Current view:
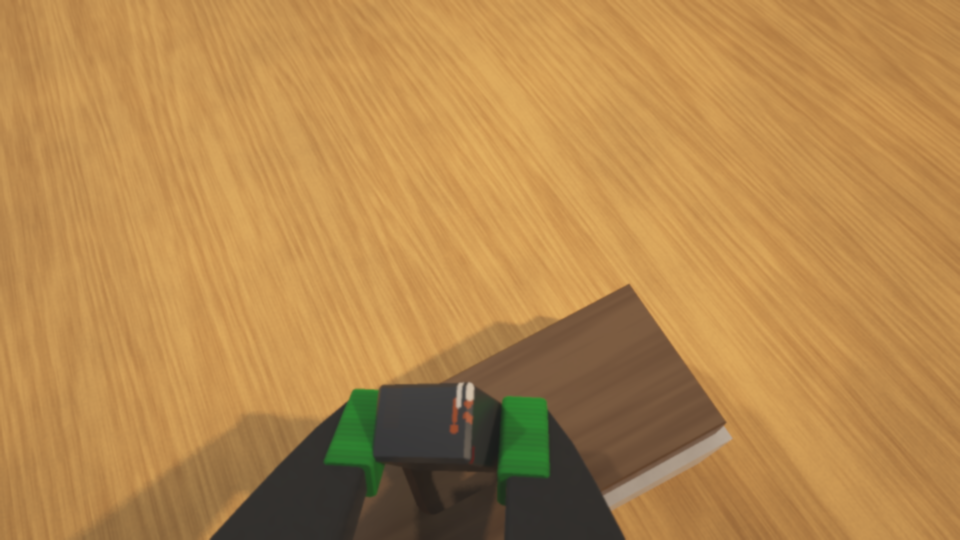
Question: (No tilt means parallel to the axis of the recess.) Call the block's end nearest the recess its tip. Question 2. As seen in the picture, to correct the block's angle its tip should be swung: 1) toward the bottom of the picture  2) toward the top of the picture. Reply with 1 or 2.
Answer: 1

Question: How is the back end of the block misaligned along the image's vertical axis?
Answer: Tilted down

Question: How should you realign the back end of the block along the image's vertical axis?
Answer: Tilt it up

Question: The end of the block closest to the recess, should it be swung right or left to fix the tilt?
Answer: It should be swung left.

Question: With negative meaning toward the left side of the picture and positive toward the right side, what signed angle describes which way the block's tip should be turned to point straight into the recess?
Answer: -9°

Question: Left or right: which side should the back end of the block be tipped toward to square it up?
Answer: Right

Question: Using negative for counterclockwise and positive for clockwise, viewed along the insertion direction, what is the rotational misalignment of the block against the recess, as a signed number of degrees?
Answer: +29°

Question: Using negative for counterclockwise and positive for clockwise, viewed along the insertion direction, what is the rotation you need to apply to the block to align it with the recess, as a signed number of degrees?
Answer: -29°

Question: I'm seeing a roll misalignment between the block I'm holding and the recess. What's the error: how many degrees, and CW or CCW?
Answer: 29° CW

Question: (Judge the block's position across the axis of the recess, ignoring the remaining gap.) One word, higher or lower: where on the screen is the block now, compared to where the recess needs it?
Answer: higher

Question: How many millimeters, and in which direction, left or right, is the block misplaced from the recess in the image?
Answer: 3 mm, right

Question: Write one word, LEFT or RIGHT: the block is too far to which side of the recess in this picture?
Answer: RIGHT
